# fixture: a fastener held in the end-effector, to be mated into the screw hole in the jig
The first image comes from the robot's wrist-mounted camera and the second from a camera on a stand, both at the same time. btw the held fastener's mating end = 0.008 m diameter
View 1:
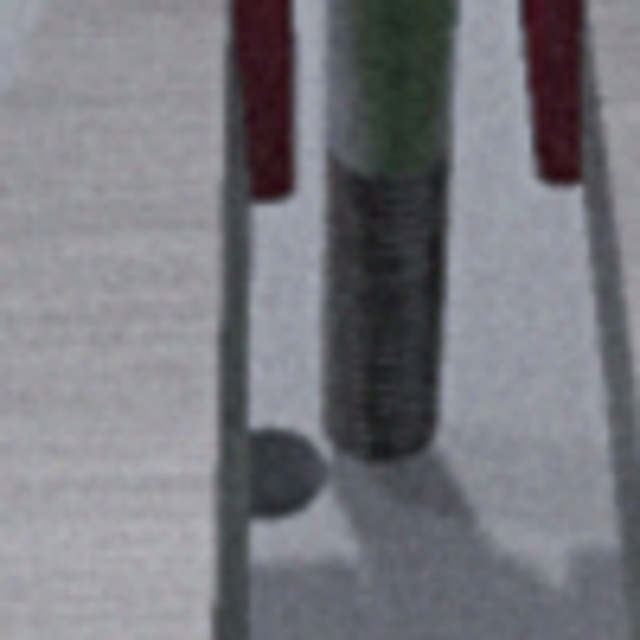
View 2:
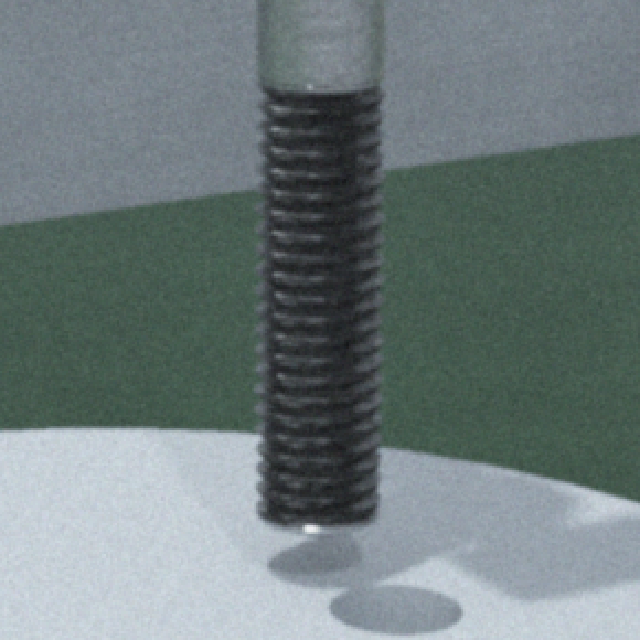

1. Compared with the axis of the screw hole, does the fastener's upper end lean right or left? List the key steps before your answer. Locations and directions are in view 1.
Tip at (379, 424)
30 mm back along its center line: (389, 106)
If it were straight, that would be at (368, 107)
The difference has a component of 20.7 px right
At about 17.01 px/mm, that's 20.7 / 17.01 = 1.2 mm
Its upper end leans asin(1.2 / 30) = 2° that way, so its tip points left
Answer: Right
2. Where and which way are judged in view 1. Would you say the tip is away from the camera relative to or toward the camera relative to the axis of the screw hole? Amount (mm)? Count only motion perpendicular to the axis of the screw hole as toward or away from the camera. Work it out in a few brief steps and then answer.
View 1: tip at (379, 424), screw hole at (265, 473)
View 2: tip at (317, 517), screw hole at (396, 609)
Let g be the gap along the axis, d the offset away from view 1's camera, and s the offset to the right in view 1
s ≈ 7.7 mm
In view 1 it looks 2.7 mm out along the axis: 0.62 g + 0.79 d - 0.03 s = 2.7
In view 2 it looks 5.6 mm out along the axis: 0.93 g - 0.21 d + 0.31 s = 5.6
Solving: g = 3.6 mm, d = 0.8 mm
Answer: Away, 0.8 mm
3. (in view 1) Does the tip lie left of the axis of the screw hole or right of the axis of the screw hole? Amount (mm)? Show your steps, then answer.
Tip at (379, 424), screw hole at (265, 473)
Gap along the axis ≈ 3.6 mm
Pushed straight in, it lands at (380, 457)
Its miss has a component of 116.2 px right
Scale that way ≈ 15.05 px/mm
Offset = 116.2 / 15.05 = 7.7 mm
Answer: Right, 7.7 mm
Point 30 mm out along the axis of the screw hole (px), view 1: (241, 167)
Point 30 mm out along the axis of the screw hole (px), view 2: (415, 132)
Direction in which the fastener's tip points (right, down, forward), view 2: [0.02, 0.95, 0.31]
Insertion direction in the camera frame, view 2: [0.00, 0.94, 0.34]
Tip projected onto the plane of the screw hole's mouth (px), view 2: (316, 571)
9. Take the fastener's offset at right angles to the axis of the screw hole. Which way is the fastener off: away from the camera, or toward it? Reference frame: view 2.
away
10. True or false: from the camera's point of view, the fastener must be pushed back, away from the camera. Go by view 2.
False
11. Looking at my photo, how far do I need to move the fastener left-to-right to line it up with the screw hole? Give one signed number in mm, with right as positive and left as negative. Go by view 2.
+5.0 mm
